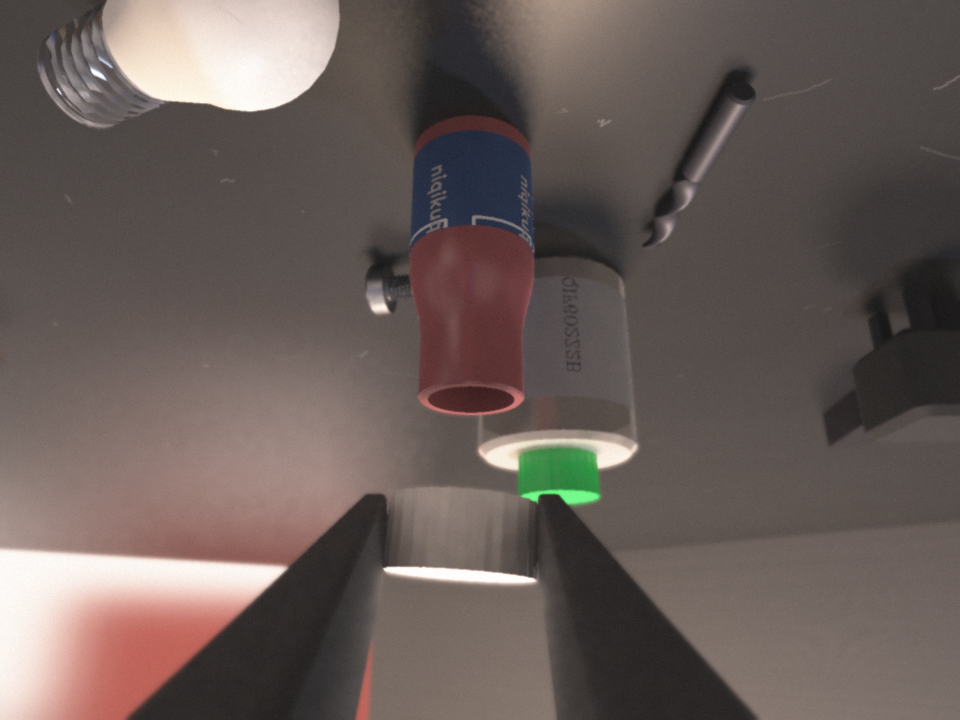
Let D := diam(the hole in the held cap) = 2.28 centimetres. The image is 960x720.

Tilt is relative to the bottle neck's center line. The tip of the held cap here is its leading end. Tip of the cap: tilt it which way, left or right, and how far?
4° to the left
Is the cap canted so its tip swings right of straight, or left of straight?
Right
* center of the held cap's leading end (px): [464, 501]
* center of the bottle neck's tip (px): [471, 400]
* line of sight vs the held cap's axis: 81°
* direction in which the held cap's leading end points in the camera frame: [0.07, -0.93, 0.37]
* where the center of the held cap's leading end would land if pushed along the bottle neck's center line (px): [465, 399]
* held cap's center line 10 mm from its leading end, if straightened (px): [464, 555]
